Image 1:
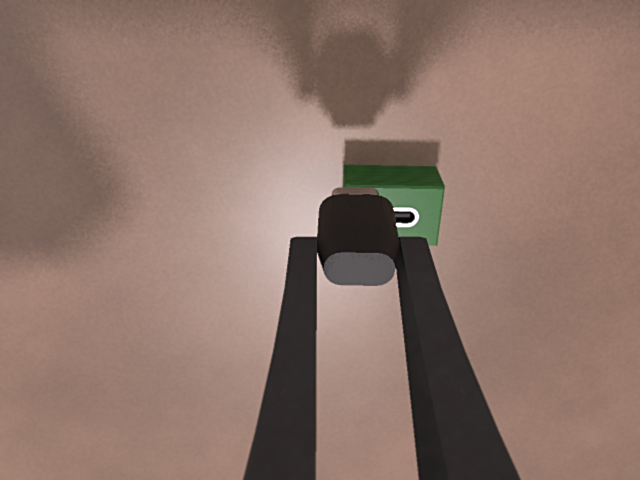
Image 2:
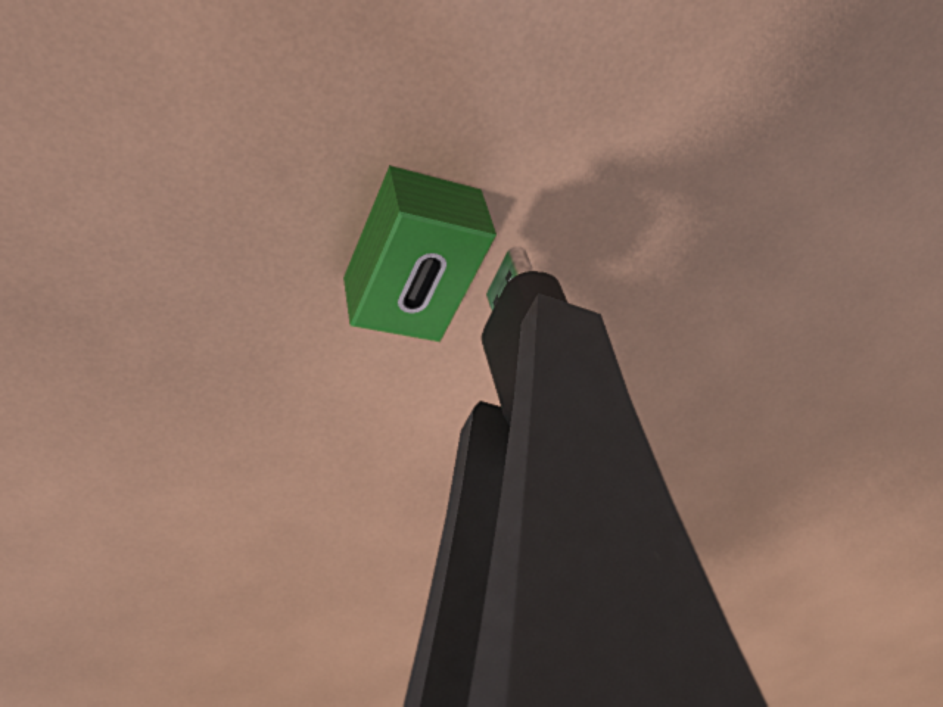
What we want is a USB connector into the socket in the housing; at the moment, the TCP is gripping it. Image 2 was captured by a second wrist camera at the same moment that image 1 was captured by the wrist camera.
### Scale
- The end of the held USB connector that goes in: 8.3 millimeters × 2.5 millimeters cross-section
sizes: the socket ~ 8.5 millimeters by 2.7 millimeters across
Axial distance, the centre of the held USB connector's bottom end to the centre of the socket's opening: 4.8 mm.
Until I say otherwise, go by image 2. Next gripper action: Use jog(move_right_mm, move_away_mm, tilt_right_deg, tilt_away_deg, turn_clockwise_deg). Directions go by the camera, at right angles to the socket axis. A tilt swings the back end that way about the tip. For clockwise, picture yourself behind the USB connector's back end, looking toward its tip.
jog(-10.1, 2.3, -1, 1, 1)
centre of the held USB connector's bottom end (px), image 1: x=355, y=193
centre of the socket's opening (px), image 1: x=392, y=217
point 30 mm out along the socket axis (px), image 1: x=414, y=311
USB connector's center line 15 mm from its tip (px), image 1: x=357, y=235
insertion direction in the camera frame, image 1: [0.00, -0.49, 0.87]
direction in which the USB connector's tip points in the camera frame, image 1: [0.03, -0.49, 0.87]
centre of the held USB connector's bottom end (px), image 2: x=505, y=273
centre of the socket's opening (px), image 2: x=421, y=283
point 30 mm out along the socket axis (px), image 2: x=465, y=476
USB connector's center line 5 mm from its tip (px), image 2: x=515, y=300
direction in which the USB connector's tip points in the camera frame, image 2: [-0.19, -0.68, 0.71]
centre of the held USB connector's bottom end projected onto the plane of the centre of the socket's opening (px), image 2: x=497, y=247
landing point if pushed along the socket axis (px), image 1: x=353, y=182
